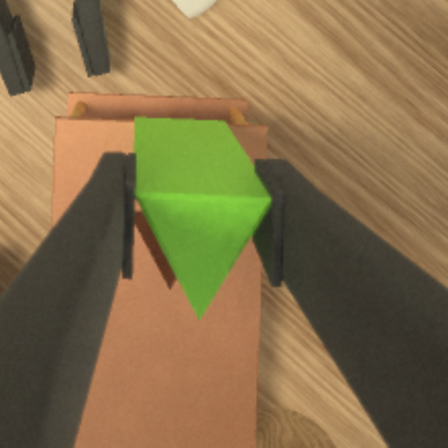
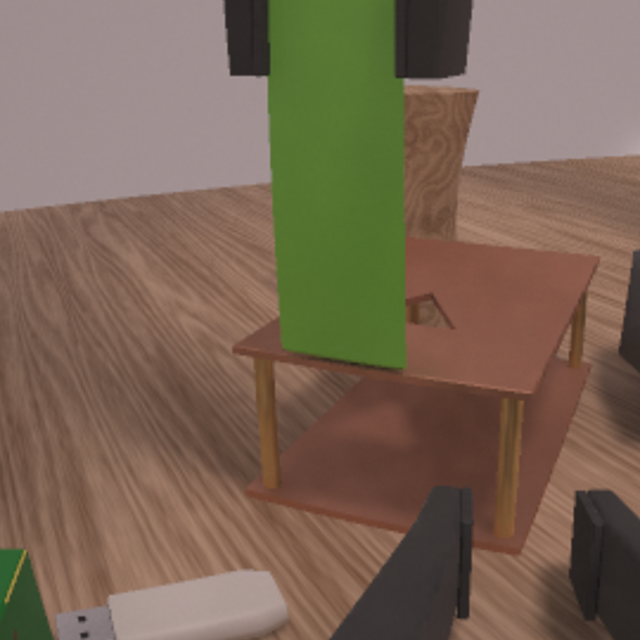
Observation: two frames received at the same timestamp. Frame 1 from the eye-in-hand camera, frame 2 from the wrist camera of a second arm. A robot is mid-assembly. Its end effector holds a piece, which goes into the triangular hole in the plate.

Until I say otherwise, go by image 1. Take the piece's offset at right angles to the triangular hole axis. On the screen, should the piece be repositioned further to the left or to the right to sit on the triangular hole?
It should be repositioned further to the left.
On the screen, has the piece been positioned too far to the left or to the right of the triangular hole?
It has been positioned too far to the right.
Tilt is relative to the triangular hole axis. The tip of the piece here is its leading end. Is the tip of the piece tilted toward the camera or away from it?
away
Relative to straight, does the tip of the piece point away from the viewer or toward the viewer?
away
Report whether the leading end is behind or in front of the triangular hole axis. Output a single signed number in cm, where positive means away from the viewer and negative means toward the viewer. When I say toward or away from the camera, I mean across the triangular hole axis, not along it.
-3.31
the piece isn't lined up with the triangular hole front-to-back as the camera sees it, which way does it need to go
back, away from the camera
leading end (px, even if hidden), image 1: (178, 144)
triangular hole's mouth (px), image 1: (171, 238)
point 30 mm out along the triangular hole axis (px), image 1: (176, 281)
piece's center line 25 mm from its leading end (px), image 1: (183, 163)
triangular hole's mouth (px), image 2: (410, 311)
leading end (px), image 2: (357, 347)
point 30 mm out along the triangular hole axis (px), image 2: (411, 204)
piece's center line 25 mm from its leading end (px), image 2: (354, 246)
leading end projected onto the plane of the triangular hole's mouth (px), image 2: (358, 353)
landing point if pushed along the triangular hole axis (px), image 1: (178, 143)
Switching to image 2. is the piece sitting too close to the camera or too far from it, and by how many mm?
too close to the camera, 31.0 mm
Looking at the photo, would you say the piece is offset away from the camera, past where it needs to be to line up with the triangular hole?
No
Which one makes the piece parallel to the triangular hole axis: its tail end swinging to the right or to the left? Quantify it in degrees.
1.1 degrees right
